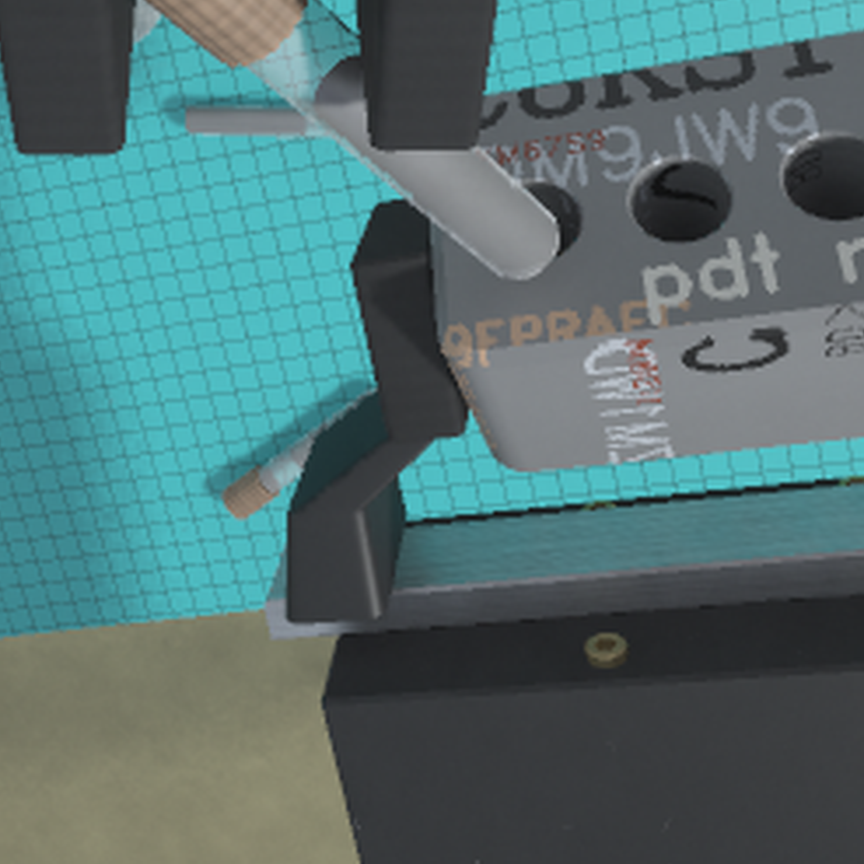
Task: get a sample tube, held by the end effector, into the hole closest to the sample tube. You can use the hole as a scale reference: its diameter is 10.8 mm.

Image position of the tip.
[526, 246]
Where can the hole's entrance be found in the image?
[532, 220]
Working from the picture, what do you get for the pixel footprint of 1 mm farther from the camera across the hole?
7.5
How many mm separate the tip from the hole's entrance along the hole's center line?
1.9 mm
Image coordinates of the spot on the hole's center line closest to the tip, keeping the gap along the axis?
[529, 212]
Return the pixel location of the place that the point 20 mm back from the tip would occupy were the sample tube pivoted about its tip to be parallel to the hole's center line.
[496, 149]
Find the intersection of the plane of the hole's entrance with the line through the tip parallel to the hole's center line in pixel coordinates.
[529, 254]
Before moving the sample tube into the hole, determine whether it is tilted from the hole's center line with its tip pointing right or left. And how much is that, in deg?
20.7° right
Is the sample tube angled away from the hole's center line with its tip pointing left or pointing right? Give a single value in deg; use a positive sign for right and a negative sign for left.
20.7
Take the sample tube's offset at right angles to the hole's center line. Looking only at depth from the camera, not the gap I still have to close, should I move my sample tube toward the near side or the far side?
Toward the far side.
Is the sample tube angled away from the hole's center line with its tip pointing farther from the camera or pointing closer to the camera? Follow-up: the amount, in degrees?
6.5° closer
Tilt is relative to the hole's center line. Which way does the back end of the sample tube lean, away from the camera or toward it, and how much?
Away from the camera, 6.5 degrees.
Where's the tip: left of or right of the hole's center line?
left
